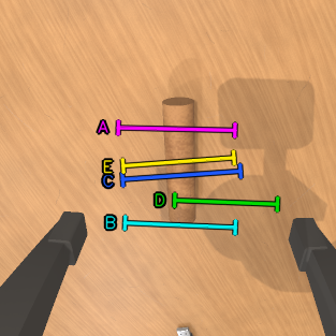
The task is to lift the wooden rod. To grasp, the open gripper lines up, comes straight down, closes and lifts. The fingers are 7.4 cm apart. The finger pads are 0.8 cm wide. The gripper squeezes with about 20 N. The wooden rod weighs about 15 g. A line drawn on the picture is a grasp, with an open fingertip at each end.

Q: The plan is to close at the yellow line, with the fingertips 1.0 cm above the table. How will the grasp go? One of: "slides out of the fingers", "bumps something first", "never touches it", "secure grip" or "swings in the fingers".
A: secure grip
